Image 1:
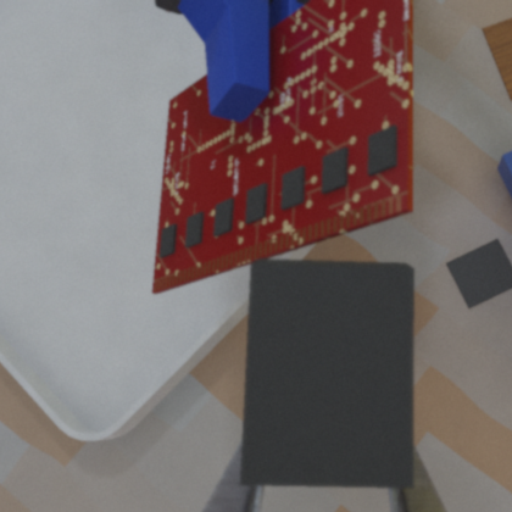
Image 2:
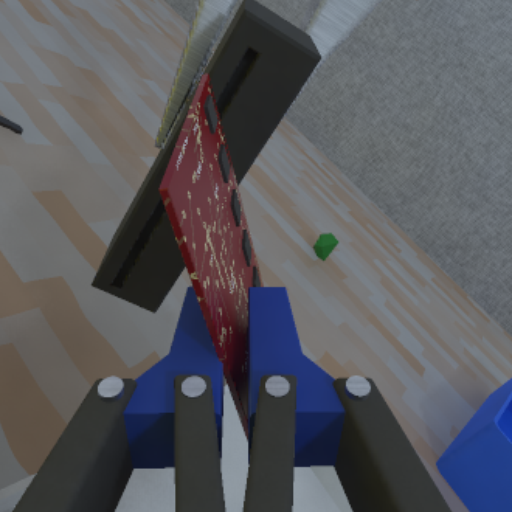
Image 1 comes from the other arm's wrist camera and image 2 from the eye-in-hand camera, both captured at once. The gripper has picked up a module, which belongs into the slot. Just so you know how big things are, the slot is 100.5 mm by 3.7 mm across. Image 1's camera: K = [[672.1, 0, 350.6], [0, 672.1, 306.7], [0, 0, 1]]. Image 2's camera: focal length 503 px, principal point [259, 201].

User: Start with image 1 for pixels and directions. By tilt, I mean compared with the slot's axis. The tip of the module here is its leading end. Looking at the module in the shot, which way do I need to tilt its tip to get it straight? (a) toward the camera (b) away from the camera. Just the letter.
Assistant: b

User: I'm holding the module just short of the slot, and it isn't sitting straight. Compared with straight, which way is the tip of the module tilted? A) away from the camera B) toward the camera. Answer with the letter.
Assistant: B

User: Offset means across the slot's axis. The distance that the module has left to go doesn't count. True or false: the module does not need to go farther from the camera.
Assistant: False

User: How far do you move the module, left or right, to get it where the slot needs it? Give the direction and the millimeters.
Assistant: 23.8 mm right

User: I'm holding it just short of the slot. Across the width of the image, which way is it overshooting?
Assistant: To the left.

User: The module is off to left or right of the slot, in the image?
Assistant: Left
